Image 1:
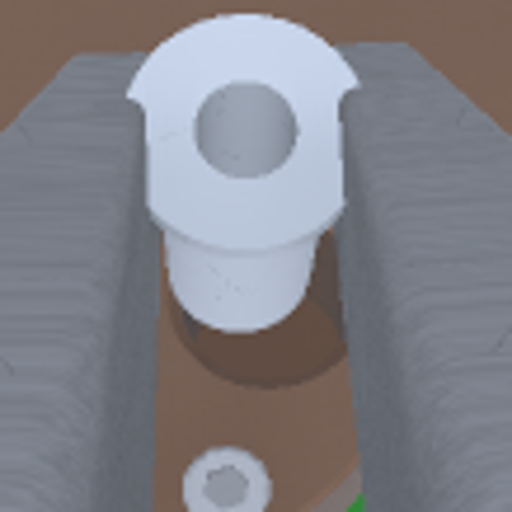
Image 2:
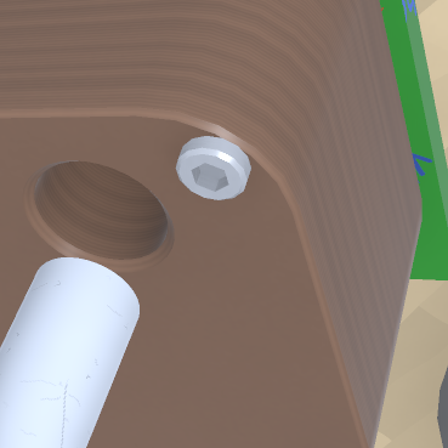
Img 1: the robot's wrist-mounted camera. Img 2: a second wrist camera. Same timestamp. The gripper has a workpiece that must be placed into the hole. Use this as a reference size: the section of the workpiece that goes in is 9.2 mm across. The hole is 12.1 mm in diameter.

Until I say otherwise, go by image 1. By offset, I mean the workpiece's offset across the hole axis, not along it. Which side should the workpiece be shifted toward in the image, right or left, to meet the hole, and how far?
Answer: Right, 1.9 mm
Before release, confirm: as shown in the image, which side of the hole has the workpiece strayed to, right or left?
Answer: Left
